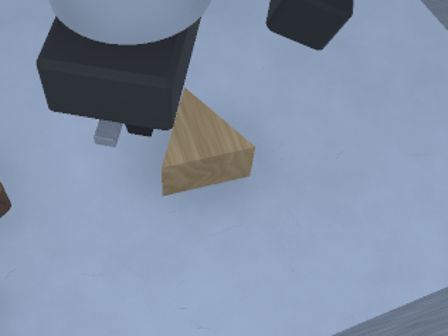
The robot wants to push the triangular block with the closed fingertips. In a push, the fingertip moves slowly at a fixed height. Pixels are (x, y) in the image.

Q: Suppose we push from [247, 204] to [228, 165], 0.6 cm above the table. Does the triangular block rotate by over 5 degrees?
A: Yes.
